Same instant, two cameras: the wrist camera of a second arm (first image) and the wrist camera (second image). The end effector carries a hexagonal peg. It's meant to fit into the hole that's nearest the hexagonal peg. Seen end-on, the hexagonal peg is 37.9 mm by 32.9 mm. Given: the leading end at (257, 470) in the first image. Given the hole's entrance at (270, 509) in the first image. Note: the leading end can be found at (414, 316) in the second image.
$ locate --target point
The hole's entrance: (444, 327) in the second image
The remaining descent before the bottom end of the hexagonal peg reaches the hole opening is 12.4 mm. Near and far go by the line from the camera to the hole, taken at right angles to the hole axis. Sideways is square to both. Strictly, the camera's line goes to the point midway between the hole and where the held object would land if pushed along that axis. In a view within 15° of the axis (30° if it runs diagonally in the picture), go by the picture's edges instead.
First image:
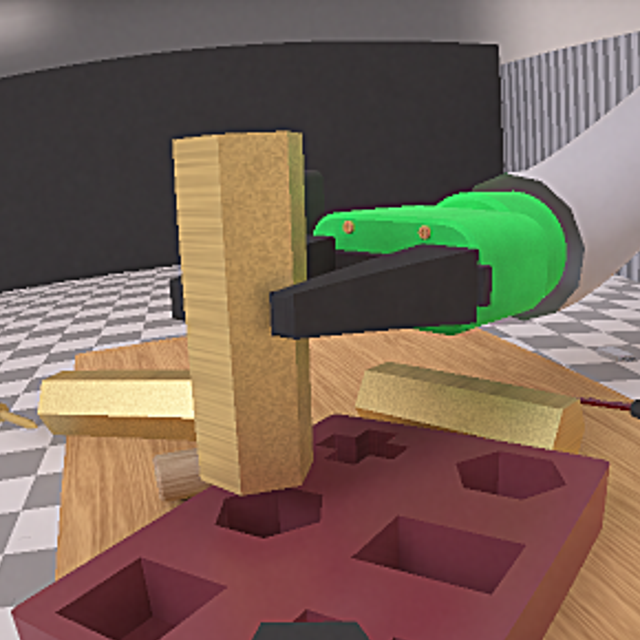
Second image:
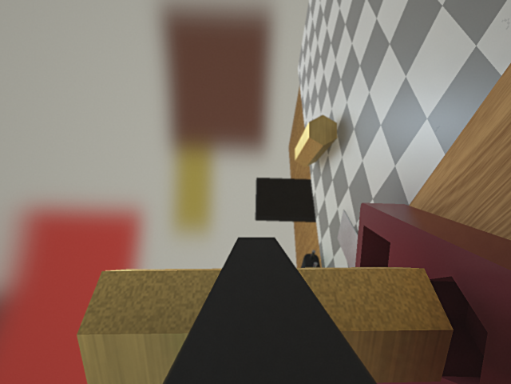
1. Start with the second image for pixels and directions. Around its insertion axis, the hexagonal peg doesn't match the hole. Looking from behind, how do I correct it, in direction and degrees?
Counter-clockwise by 8°
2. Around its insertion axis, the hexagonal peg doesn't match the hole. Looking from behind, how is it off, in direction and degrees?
Clockwise by 8°
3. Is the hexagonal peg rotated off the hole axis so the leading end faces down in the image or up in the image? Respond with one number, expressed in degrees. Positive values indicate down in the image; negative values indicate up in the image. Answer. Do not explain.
-2
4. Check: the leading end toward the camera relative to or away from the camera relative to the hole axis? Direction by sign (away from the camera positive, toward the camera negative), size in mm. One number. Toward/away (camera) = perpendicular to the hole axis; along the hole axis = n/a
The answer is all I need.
-4
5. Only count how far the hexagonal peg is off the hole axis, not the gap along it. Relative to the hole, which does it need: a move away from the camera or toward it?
away
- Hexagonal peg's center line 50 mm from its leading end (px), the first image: (248, 318)
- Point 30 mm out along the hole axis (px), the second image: (361, 325)
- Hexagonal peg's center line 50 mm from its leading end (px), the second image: (271, 318)
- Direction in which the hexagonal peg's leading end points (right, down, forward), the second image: [1.00, 0.00, 0.02]
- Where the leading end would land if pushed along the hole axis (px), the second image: (450, 317)
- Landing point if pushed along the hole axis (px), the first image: (261, 504)
